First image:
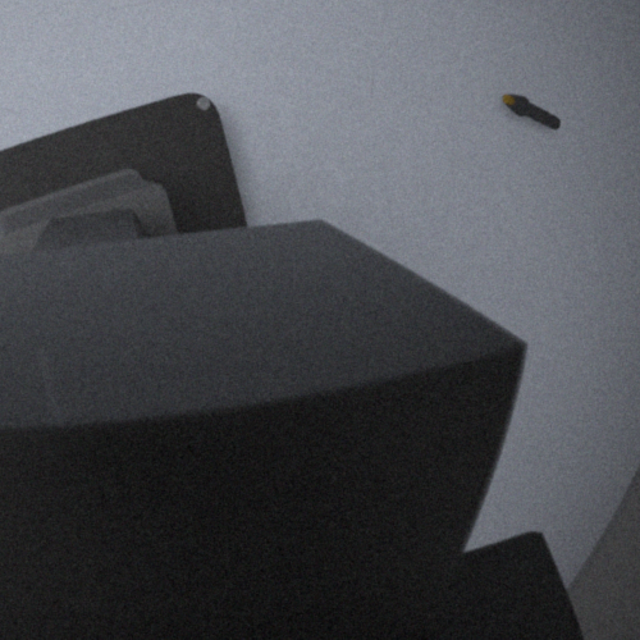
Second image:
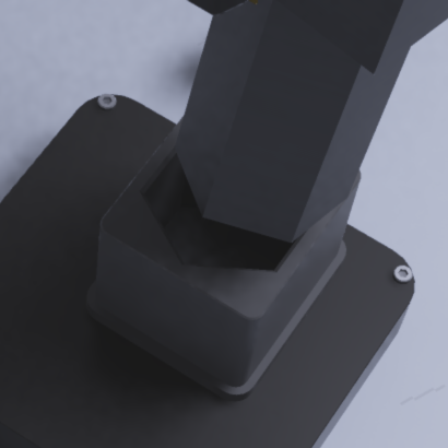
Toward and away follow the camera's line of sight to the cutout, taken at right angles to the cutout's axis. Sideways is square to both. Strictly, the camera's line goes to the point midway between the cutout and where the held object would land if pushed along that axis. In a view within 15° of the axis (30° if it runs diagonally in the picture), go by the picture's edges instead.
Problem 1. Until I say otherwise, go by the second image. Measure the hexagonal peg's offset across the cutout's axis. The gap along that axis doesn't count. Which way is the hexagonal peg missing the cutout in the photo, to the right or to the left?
It's missing it to the right.
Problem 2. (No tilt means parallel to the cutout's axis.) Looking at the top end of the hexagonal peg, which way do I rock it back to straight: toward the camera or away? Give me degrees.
Toward the camera, 10°
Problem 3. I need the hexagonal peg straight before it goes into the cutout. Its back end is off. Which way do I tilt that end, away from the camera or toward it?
Toward the camera.
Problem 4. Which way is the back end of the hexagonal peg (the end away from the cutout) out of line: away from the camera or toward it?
Away from the camera
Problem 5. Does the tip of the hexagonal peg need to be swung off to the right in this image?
Yes.
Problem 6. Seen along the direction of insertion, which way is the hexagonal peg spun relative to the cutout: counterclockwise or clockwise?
It's spun clockwise.
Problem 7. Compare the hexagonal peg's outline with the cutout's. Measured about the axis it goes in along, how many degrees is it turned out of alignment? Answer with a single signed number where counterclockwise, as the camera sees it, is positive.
-10 degrees
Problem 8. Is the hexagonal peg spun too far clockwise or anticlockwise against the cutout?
clockwise
